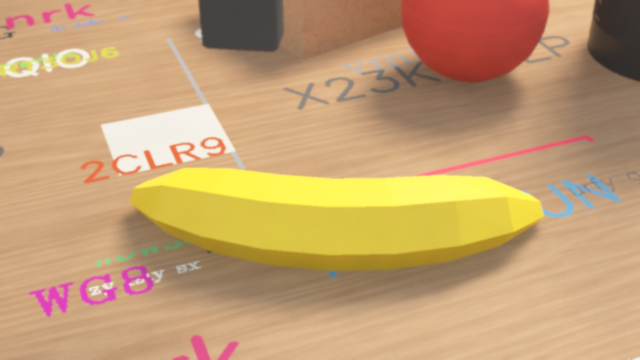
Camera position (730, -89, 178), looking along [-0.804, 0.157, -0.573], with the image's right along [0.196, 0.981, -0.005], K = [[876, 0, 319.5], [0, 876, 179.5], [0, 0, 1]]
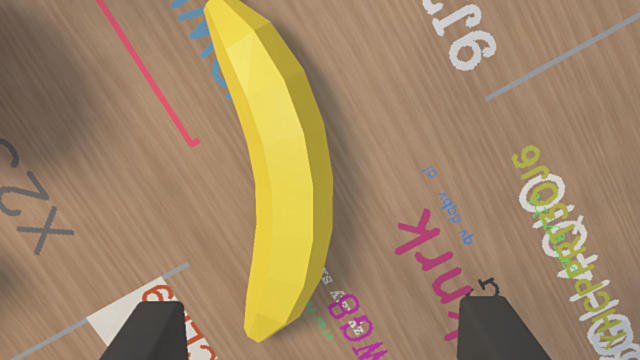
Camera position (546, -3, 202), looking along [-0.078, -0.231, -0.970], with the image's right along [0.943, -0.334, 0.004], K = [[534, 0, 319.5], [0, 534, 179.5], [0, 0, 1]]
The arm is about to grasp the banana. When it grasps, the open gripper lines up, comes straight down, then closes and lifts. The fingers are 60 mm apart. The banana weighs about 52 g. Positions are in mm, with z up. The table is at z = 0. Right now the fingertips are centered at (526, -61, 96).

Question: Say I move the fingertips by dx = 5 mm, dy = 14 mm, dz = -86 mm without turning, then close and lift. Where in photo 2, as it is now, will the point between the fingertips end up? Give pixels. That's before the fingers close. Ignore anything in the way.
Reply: (321, 174)

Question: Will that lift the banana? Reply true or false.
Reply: true

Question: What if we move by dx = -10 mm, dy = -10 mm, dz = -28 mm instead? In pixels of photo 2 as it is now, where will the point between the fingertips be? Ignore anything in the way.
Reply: (300, 319)
